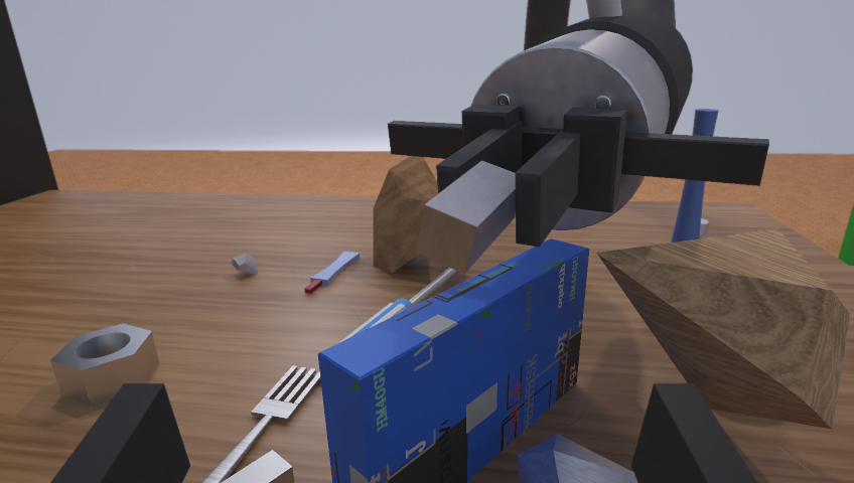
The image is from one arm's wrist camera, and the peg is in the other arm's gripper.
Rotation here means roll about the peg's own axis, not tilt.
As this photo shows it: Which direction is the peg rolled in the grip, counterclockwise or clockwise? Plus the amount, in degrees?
16.0° clockwise
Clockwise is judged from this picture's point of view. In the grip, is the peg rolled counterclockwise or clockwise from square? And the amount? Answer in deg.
16.0° clockwise
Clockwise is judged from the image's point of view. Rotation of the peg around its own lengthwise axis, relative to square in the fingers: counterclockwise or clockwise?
clockwise
